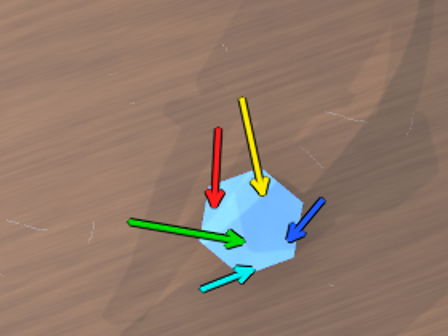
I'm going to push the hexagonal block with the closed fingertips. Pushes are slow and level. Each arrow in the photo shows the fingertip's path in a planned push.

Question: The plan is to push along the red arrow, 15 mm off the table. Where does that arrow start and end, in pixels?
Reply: From (218, 129) to (214, 204)

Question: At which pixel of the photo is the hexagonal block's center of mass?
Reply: (250, 222)

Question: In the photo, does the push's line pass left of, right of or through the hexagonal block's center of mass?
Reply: Left of it

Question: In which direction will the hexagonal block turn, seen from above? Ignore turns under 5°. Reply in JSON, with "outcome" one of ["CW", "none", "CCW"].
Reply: {"outcome": "CCW"}
